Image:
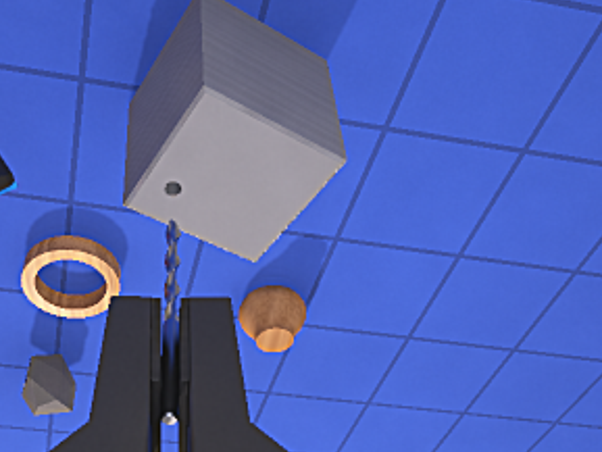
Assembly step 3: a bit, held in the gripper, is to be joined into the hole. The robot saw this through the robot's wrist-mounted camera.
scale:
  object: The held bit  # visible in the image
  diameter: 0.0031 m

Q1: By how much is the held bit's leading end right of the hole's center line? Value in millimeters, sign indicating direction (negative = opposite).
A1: +0.2
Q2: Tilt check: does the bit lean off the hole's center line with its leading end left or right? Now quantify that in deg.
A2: Right, 1°
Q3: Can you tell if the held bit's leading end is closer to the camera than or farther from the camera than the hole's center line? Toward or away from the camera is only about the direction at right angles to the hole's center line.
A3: Closer
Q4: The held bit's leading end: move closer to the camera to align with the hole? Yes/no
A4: No
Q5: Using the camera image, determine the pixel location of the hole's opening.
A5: (172, 189)
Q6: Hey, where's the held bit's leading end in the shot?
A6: (173, 224)
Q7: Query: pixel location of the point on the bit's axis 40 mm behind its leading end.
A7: (170, 381)
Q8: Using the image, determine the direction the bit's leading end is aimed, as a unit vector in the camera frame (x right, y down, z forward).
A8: [0.00, -0.79, 0.61]
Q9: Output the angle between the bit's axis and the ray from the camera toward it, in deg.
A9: 42°
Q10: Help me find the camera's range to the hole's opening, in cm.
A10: 18.5 cm
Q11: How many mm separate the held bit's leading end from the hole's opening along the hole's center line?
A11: 18.1 mm
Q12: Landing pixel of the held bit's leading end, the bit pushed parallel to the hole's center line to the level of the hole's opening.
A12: (173, 168)
